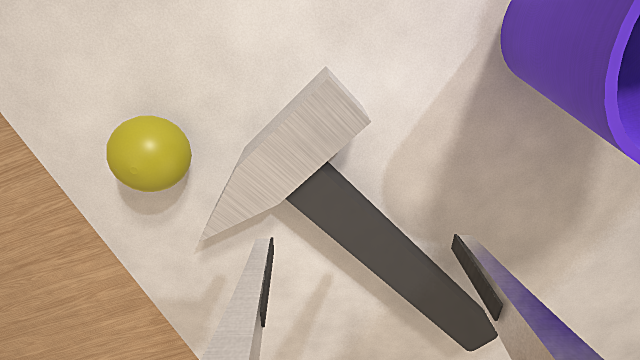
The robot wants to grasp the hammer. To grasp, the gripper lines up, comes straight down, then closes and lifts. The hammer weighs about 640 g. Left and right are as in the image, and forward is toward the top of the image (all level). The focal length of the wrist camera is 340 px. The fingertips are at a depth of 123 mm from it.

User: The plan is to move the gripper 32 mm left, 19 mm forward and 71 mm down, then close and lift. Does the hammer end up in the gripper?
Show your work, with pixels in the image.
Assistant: Open fingertips: (220, 129) and (346, 129)
Their height above the table: 13 mm
Way in: a finger hits the hammer at (351, 133).
Answer: No

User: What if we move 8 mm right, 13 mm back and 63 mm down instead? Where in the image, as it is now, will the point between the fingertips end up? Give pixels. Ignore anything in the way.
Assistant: (359, 189)

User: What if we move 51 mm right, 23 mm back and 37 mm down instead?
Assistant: (452, 231)
